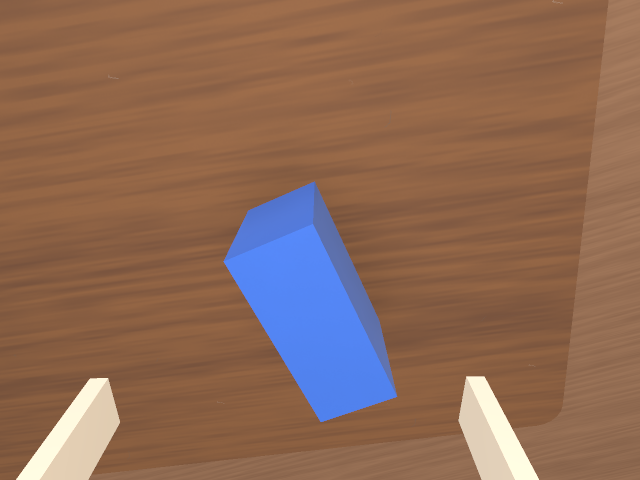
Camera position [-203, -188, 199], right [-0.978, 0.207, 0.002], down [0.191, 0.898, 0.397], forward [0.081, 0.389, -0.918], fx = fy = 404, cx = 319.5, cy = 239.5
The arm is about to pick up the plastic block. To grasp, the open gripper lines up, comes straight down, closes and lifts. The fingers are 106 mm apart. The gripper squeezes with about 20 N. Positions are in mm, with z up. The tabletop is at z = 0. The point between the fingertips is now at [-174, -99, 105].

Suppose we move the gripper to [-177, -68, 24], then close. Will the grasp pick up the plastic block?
Yes

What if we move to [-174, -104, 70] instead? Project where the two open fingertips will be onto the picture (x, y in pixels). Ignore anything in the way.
[152, 319] and [431, 318]

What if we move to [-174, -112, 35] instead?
[174, 259] and [409, 258]

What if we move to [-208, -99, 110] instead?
[218, 393] and [586, 391]

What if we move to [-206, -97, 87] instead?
[228, 347] and [539, 346]
